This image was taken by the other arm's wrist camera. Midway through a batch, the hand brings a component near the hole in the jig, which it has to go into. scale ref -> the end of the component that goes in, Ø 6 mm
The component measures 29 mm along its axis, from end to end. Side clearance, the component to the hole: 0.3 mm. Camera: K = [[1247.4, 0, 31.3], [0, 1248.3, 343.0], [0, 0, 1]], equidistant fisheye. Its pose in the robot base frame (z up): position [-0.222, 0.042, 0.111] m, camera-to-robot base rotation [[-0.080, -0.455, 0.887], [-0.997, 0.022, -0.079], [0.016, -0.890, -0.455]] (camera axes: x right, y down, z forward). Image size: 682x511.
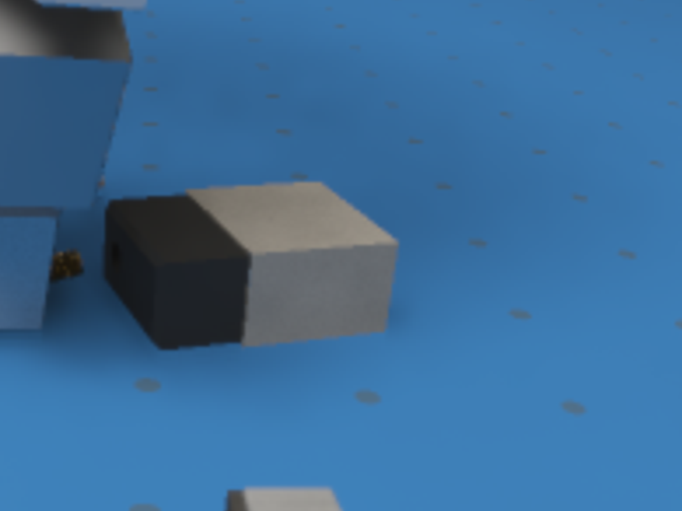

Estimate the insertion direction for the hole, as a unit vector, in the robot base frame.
[0.17, -0.99, 0.00]
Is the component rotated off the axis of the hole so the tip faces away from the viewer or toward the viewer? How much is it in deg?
Hard to tell from this view: probably between 26.0° toward and 4.0° away. A closer look or another angle would help.
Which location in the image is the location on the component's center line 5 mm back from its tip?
(55, 267)
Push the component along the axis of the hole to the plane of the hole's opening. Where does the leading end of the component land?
(114, 259)
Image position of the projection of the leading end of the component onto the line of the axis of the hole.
(80, 260)
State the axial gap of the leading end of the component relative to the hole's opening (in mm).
7.8
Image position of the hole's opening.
(116, 257)
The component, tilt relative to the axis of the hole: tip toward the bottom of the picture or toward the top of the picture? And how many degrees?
Hard to tell from this view: somewhere between 23.0° up and 6.0° down. I'd look again from closer, or from another side.
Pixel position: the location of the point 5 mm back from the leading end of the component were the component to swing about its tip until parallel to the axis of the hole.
(55, 264)
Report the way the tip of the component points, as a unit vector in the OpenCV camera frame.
[0.95, -0.23, 0.23]
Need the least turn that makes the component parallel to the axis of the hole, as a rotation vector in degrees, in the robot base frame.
[7, 1, -3]
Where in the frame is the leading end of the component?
(78, 262)
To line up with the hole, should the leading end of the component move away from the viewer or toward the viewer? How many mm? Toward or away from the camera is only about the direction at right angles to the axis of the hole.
Hard to tell from this view: somewhere between 6.0 mm toward and 4.0 mm away. A closer look or another angle would help.
